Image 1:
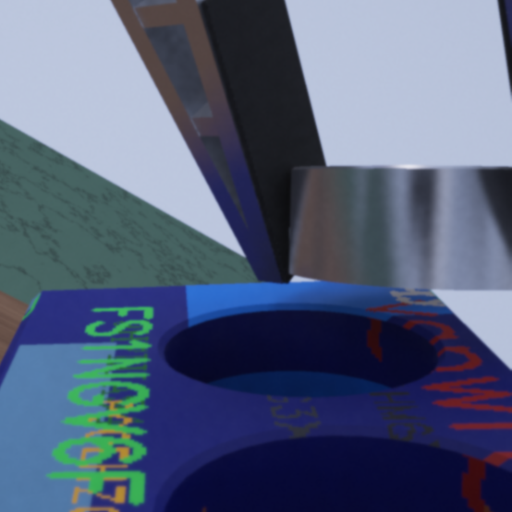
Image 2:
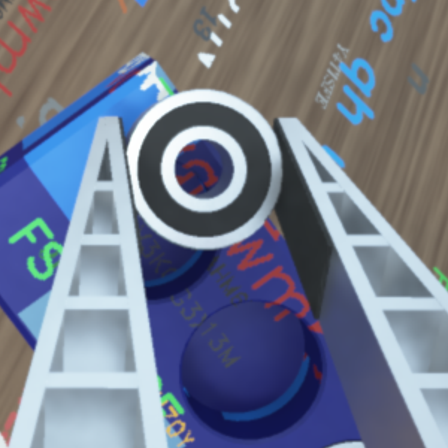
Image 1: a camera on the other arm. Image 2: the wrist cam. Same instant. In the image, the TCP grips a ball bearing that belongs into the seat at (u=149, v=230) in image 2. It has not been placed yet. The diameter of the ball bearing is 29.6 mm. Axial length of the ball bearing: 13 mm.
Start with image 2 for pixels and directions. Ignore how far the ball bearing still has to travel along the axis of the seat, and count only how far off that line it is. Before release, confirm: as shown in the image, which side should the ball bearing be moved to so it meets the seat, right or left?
Left
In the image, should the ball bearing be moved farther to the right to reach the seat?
No
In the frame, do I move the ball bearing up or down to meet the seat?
down
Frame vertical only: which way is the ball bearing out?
Toward the top
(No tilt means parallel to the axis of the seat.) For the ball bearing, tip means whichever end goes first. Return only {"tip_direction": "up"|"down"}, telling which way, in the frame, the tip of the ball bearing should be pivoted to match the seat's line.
{"tip_direction": "up"}
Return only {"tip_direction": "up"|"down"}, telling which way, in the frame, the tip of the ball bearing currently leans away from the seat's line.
{"tip_direction": "down"}
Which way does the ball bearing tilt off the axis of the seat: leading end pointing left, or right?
Right
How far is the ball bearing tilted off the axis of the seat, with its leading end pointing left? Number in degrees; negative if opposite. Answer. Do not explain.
-3
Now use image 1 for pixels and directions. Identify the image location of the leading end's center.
(418, 276)
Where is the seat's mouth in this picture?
(296, 343)
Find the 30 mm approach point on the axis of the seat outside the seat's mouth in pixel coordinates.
(290, 76)
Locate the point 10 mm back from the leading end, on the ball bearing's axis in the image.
(420, 191)
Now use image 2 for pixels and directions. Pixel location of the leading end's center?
(194, 166)
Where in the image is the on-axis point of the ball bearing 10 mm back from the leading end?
(201, 168)
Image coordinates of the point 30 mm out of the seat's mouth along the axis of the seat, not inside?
(174, 278)
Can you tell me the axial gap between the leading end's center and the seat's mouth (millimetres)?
5.4 mm
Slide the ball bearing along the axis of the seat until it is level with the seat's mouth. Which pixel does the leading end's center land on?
(188, 160)
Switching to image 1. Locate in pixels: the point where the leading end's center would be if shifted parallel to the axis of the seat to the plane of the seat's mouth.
(417, 320)
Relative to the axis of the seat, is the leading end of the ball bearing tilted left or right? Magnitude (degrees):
Left, 2°
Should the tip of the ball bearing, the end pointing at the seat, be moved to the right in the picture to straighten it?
Yes
